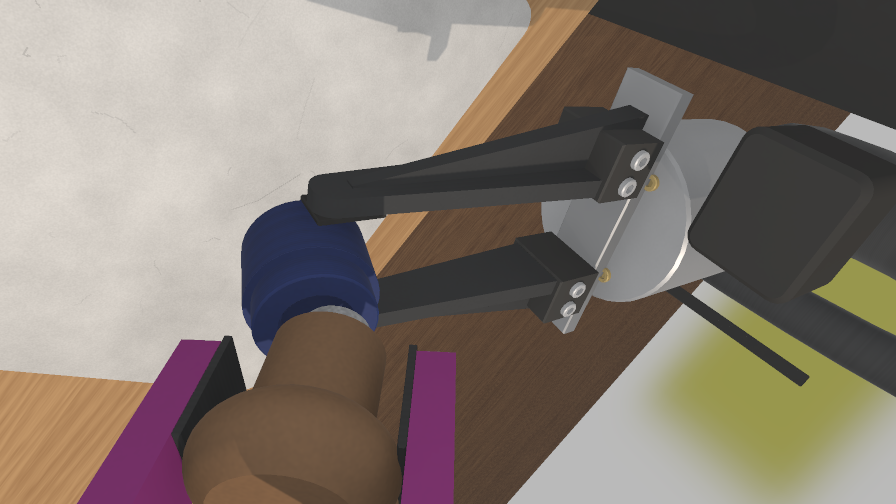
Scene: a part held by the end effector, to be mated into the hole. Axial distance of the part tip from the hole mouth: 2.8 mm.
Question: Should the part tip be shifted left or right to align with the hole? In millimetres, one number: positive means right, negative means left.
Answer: -3.1

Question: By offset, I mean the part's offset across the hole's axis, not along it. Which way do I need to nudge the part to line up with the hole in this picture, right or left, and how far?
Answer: Left, 3.1 mm

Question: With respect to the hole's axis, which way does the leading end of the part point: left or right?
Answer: Right

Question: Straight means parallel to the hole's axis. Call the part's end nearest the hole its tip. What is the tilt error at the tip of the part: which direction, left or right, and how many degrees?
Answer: Right, 20°

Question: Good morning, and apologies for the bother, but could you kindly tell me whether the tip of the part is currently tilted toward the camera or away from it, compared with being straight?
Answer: Away

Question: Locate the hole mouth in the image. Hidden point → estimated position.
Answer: x=317, y=325

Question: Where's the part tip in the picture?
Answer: x=336, y=331

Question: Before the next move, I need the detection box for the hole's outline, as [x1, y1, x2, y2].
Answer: [279, 296, 353, 351]

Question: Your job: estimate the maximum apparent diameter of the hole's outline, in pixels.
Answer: 75 px

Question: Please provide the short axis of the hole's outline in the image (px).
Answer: 53 px

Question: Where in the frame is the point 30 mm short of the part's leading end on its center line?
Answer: x=291, y=485

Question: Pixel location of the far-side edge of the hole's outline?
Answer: x=323, y=350

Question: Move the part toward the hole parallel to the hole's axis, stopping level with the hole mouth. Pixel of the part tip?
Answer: x=334, y=321

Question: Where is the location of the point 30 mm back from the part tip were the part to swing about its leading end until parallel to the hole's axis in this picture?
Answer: x=368, y=480

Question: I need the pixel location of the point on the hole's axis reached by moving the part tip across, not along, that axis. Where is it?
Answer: x=319, y=335

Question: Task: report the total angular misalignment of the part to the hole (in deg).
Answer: 20 degrees
